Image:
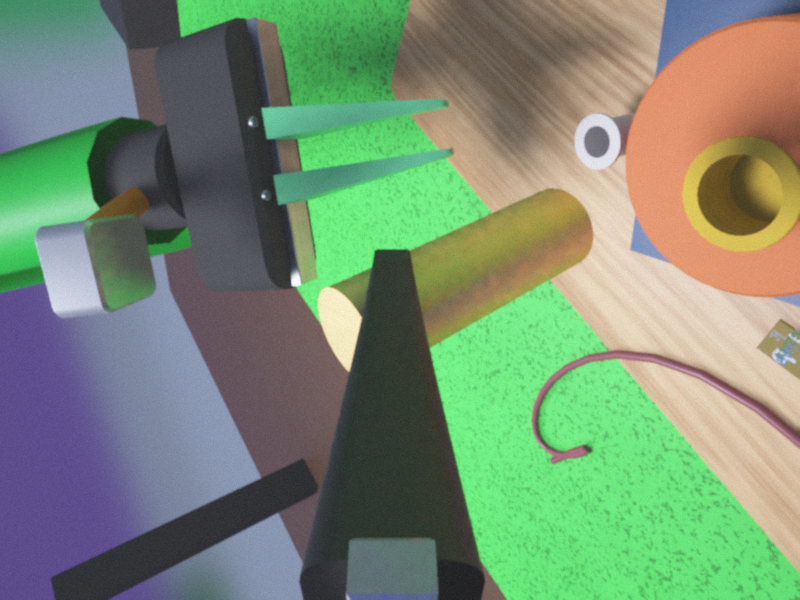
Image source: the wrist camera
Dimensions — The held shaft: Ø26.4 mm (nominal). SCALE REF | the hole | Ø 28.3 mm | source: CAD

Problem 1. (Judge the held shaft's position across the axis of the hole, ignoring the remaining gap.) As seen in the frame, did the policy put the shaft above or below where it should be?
Above
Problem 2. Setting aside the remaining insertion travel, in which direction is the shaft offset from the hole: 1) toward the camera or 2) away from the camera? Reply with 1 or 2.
2
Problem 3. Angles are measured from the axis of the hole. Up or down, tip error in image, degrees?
Up 6°
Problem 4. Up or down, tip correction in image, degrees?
Down 6°
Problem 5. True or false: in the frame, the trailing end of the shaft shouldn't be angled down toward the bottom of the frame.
True
